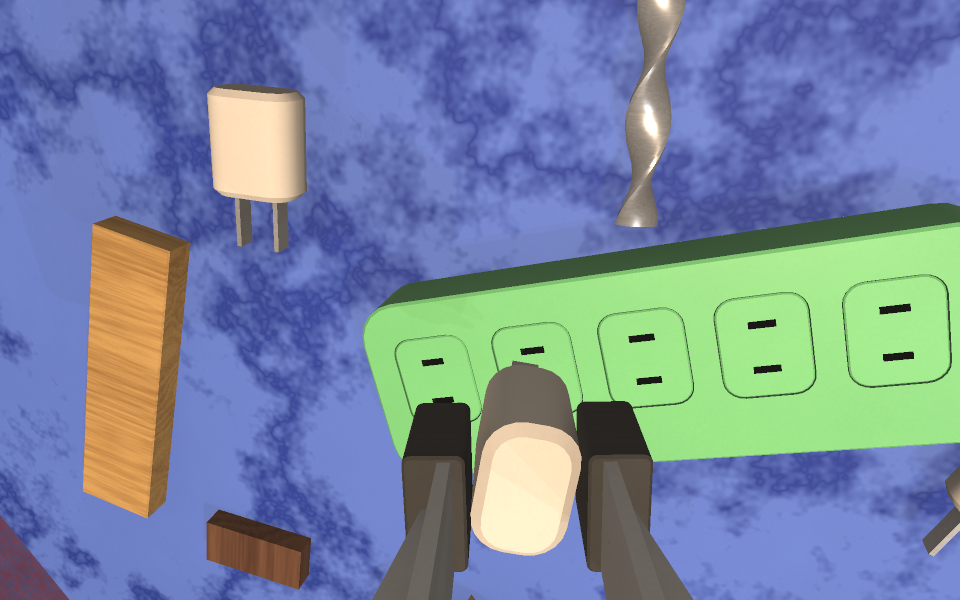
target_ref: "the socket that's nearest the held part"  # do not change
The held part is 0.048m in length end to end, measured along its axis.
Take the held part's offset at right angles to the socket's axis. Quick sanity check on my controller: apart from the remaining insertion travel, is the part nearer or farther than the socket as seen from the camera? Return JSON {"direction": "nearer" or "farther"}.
{"direction": "nearer"}
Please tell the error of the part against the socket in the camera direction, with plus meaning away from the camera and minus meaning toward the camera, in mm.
-9.1 mm
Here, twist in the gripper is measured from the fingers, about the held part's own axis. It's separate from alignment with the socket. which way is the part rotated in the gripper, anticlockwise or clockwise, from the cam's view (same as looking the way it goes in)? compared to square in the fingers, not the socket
clockwise
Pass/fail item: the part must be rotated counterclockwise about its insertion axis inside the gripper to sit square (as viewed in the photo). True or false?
True
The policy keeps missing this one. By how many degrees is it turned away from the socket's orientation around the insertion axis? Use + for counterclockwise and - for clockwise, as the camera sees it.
-23°
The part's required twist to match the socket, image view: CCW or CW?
CCW
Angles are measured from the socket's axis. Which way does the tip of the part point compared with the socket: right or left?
Left
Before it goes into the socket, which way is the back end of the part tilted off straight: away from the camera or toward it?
The back end is tilted 8° toward the camera.
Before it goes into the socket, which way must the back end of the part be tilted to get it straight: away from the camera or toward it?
The back end must be tilted 8° away from the camera.
